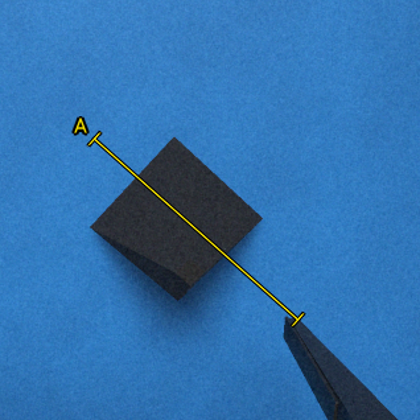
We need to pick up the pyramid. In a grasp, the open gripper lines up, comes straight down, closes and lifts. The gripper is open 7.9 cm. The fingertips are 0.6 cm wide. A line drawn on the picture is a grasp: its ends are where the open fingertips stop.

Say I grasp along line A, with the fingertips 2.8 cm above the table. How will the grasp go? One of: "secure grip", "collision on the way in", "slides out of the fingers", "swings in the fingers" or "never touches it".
secure grip
